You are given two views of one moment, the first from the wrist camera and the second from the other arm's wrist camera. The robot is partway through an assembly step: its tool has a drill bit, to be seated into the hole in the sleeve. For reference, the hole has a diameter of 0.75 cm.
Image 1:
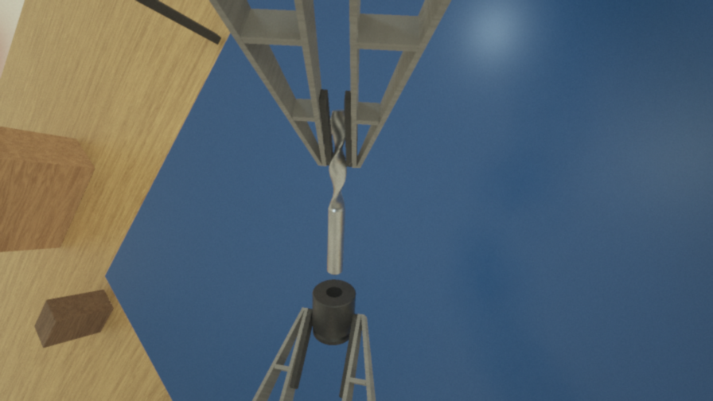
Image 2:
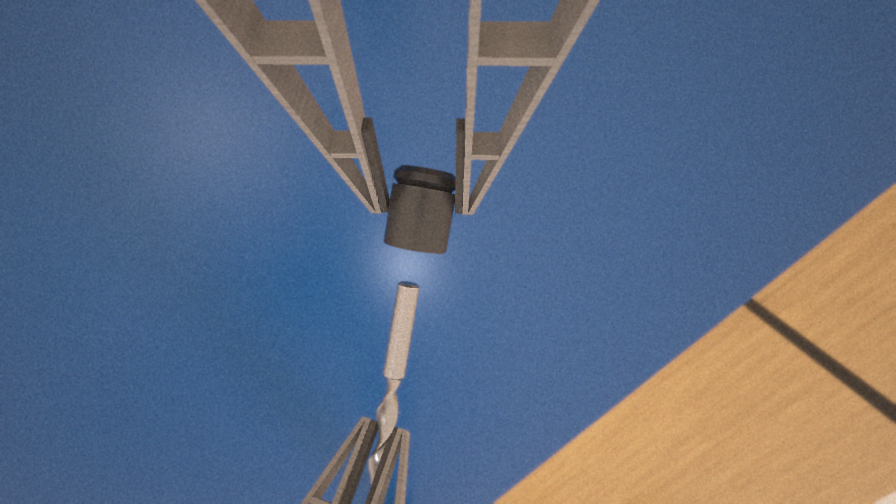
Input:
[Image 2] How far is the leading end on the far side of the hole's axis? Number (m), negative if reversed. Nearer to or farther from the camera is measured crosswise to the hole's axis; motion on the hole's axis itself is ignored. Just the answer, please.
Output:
0.000

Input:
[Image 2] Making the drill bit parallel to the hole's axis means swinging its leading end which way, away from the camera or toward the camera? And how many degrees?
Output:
0°

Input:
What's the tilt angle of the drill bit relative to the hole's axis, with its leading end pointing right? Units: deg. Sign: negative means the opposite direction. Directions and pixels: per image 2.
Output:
0
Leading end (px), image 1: (334, 271)
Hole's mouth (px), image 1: (334, 292)
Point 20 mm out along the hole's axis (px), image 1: (335, 254)
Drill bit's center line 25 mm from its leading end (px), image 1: (336, 220)
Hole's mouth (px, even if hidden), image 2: (414, 247)
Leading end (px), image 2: (409, 283)
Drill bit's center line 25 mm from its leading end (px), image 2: (396, 358)
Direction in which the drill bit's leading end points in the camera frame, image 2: [0.17, -0.98, -0.13]
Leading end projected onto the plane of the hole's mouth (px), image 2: (414, 247)
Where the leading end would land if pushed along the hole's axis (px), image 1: (334, 292)
